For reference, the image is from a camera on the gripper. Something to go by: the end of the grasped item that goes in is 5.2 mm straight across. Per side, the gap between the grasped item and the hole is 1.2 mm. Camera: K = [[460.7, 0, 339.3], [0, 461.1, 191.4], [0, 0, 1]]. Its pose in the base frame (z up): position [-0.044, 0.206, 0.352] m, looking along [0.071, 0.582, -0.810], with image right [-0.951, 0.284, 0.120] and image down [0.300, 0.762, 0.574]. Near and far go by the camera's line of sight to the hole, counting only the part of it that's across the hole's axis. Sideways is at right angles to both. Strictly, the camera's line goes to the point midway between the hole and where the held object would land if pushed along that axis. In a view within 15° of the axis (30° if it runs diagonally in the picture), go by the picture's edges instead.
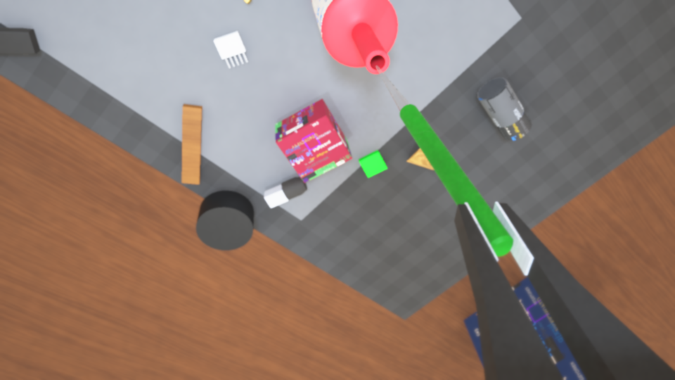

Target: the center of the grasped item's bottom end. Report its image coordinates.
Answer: (376,66)

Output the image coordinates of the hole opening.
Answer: (377,62)

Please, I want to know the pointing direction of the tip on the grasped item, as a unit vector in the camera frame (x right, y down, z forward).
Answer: [-0.20, -0.59, 0.78]

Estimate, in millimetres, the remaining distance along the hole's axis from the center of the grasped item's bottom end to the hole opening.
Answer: 5.3 mm

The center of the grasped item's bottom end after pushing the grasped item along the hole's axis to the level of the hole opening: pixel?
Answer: (374,62)

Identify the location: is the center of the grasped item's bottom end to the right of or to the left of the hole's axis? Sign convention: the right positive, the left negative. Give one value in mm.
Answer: -1.3

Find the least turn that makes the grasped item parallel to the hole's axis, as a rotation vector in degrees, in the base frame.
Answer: [3, 4, 0]

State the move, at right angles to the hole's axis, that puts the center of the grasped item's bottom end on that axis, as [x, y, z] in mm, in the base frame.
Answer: [-1.4, 0.5, 0.0]

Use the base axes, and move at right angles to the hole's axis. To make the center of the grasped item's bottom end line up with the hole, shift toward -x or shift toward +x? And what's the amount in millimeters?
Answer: -x, 1.4 mm

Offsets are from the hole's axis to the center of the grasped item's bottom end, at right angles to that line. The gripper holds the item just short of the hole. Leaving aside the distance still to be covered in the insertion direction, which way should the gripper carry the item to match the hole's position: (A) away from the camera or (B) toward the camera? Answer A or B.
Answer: A

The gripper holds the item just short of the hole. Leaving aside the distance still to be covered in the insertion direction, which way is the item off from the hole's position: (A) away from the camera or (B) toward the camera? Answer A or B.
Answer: B

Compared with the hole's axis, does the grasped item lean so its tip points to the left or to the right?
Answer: Left

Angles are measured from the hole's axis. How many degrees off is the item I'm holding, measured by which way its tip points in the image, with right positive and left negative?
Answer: -3.1°

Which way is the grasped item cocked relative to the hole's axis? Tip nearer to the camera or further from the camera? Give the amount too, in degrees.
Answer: Nearer, 4.1°

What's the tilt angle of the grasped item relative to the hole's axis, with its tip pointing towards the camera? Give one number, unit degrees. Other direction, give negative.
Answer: 4.1

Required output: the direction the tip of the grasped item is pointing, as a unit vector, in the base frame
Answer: [0.07, -0.06, -1.00]

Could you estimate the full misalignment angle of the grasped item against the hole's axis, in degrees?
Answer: 5.1°

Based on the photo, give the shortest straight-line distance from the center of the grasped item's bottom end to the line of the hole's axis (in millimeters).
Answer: 1.5 mm
